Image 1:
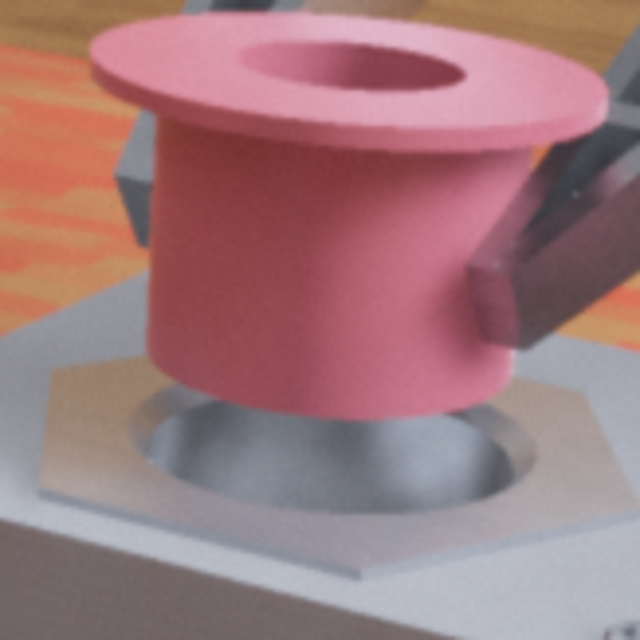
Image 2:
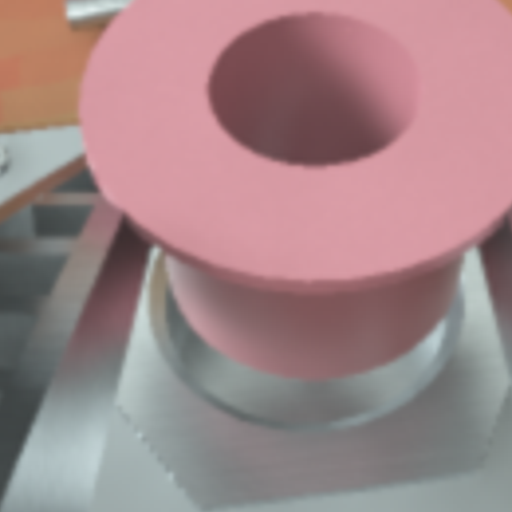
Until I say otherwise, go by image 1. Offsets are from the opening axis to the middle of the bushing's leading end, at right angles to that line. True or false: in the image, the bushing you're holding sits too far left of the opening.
True
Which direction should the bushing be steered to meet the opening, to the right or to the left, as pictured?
It should be steered to the right.
